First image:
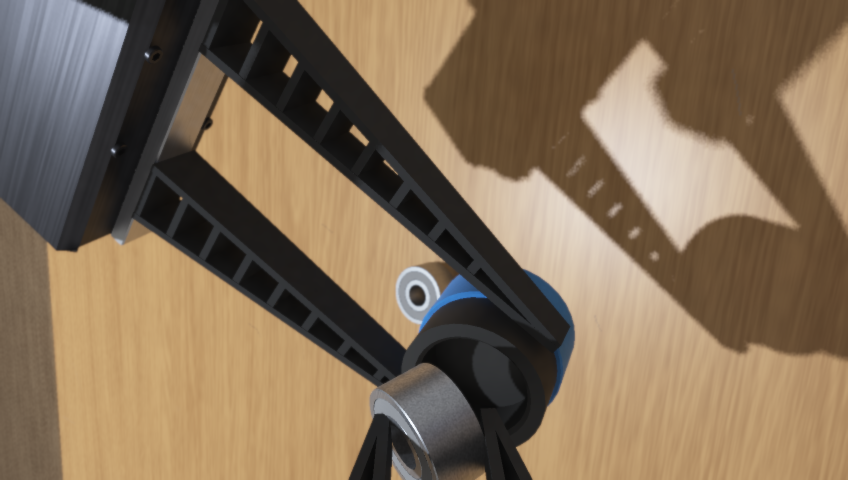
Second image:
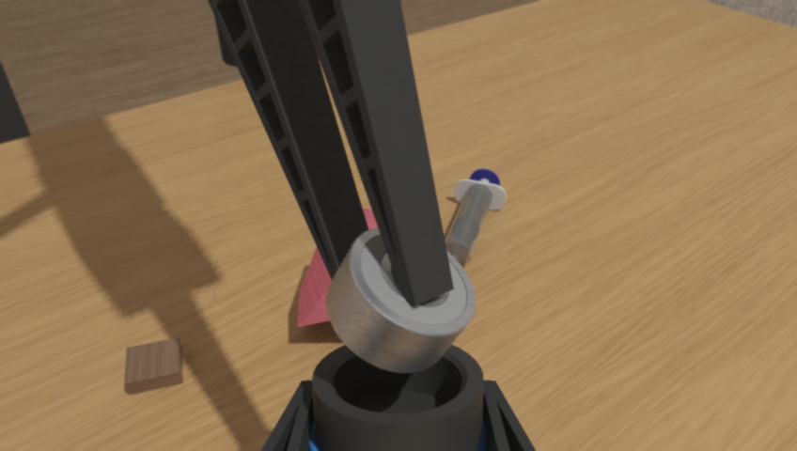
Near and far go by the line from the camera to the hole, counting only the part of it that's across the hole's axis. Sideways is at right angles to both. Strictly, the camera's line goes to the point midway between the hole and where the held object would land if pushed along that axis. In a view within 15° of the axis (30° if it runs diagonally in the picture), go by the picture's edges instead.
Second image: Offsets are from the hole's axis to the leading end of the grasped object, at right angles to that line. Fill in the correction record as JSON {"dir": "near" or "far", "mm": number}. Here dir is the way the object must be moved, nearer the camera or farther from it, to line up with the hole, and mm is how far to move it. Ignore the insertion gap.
{"dir": "far", "mm": 1.7}
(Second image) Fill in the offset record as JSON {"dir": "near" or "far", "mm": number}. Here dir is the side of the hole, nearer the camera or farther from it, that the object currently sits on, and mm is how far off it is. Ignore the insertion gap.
{"dir": "near", "mm": 1.7}
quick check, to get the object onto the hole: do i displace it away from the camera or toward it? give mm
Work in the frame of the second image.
away from the camera, 1.7 mm
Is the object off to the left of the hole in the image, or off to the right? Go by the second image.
It's off to the left.
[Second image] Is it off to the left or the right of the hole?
left
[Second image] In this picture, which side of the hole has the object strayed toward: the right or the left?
It has strayed toward the left.
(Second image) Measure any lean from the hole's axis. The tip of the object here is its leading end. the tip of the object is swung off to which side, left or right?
left
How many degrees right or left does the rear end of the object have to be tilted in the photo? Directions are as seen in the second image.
25° left.
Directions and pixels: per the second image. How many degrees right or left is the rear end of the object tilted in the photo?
25° right.
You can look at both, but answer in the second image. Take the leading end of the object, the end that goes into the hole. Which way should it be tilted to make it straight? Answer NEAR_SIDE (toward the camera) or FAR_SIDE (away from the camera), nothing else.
NEAR_SIDE
